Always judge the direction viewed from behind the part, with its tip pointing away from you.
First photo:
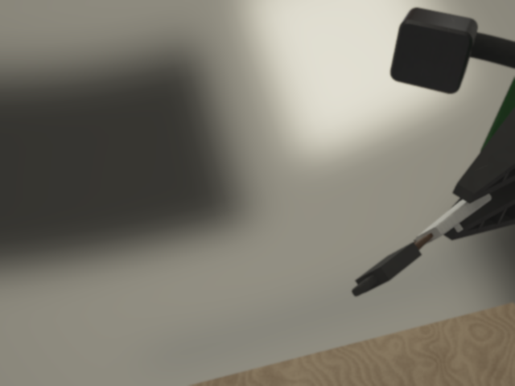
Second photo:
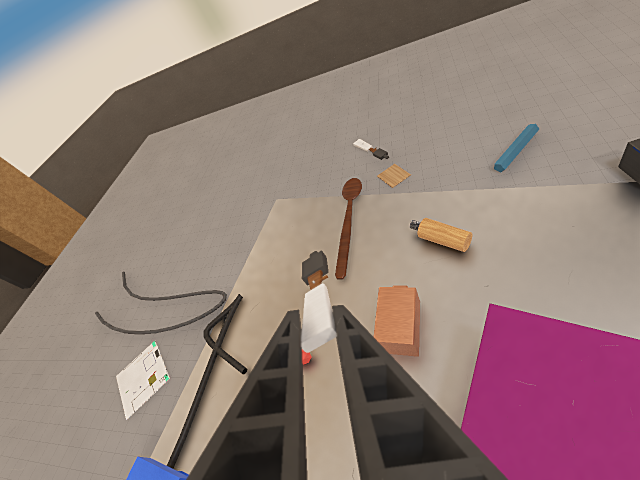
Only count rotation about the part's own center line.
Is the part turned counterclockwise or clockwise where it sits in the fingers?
counterclockwise
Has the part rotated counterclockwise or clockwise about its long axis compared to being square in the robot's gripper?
counterclockwise
